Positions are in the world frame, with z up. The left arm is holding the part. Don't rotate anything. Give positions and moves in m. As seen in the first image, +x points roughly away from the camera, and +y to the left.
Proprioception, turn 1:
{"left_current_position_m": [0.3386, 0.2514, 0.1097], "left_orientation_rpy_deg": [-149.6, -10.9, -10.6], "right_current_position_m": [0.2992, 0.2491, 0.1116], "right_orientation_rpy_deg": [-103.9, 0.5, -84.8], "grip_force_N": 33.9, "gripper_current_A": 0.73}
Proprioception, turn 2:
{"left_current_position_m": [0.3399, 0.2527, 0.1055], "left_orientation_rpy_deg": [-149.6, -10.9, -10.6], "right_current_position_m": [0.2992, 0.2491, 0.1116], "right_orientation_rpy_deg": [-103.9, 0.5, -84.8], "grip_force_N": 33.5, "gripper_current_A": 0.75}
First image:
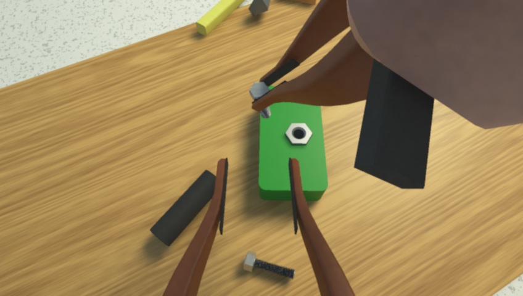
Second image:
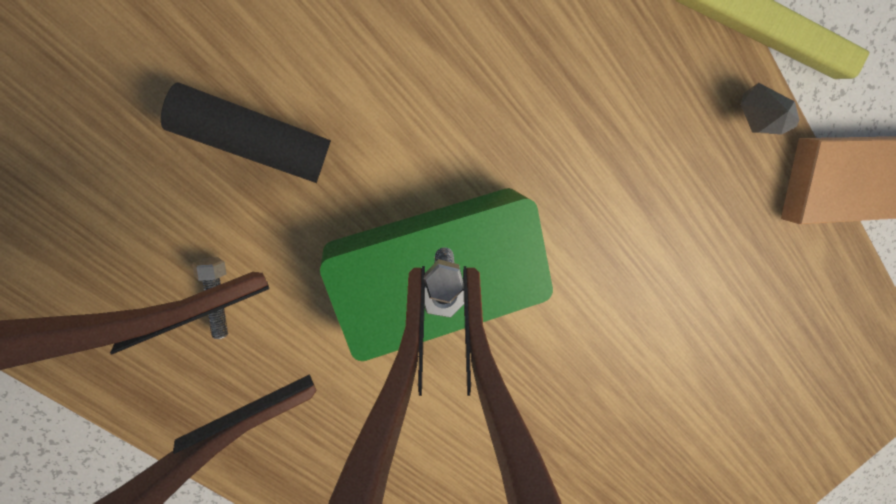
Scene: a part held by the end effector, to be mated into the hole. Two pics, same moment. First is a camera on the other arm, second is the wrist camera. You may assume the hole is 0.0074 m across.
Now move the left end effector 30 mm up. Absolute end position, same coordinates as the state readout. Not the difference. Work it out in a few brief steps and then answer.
Now at [0.3399, 0.2527, 0.1055]
Move by [0.0000, 0.0000, 0.0300]
x: 0.3399 + 0.0000 = 0.3399
y: 0.2527 + 0.0000 = 0.2527
z: 0.1055 + 0.0300 = 0.1355
Answer: [0.3399, 0.2527, 0.1355]
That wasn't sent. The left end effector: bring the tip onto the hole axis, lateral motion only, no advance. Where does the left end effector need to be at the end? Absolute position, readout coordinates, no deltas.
[0.3395, 0.2308, 0.1055]
